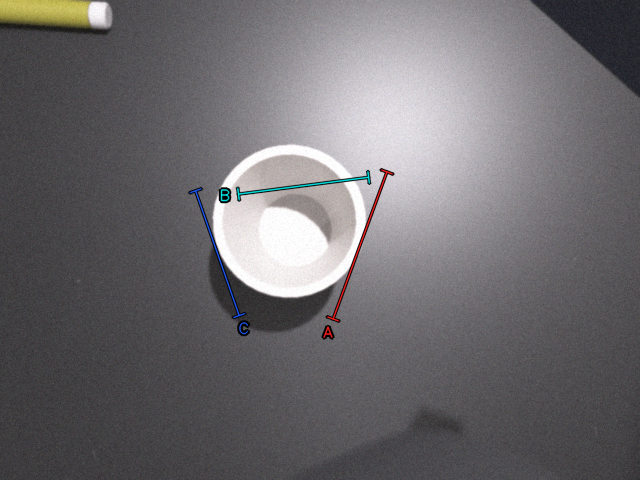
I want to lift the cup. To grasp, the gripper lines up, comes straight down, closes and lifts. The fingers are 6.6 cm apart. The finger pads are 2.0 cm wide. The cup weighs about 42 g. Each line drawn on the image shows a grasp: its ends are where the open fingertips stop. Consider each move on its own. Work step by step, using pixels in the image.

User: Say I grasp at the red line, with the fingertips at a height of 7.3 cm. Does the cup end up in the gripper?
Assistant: Open fingertips: (333, 318) and (386, 171)
Way in: clear.
Between the pads: nothing. They close 0.2 cm short of it.
Answer: No

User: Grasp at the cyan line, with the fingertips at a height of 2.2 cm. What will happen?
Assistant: Open fingertips: (238, 194) and (368, 177)
Way in: a finger hits the cup at (220, 190).
Answer: A finger hits the cup on the way in.
